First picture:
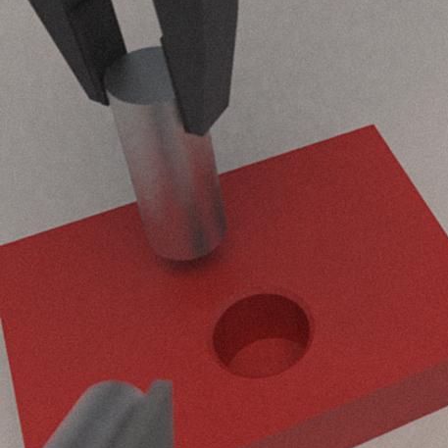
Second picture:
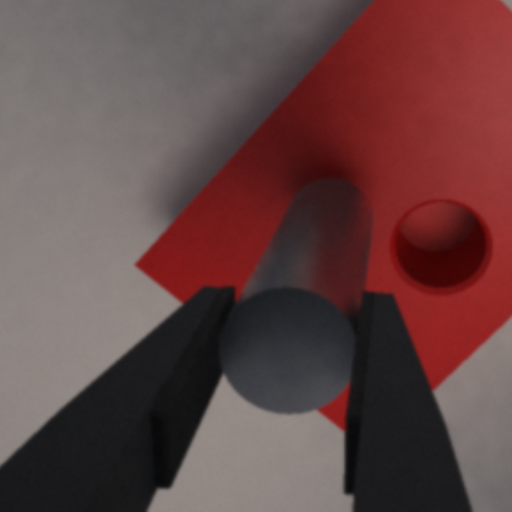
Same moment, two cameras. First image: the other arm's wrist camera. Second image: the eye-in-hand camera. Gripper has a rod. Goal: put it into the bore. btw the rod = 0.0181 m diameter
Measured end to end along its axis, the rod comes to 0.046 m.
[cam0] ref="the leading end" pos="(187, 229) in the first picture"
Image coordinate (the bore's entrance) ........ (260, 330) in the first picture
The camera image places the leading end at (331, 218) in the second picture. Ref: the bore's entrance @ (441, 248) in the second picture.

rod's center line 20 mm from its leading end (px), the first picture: (173, 168)
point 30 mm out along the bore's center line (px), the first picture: (243, 246)
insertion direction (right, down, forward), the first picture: [0.01, 0.69, 0.72]
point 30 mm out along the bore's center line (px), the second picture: (451, 324)
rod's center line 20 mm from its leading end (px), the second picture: (317, 261)
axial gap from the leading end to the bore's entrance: 11 mm
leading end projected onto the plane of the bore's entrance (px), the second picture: (337, 199)
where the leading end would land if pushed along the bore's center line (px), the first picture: (195, 258)
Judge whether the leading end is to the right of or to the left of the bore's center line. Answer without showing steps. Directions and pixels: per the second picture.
left
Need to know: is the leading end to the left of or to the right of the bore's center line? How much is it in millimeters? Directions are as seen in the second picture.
25 mm left
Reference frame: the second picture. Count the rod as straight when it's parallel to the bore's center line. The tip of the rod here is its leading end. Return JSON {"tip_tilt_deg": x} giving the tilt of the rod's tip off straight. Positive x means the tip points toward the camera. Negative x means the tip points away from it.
{"tip_tilt_deg": -2}
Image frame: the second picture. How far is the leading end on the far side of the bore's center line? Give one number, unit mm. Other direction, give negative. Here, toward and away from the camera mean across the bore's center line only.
-10
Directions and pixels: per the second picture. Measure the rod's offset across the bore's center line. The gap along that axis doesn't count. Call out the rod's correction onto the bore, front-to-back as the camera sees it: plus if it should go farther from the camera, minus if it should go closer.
+10 mm
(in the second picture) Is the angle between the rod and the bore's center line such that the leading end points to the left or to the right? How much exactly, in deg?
0°
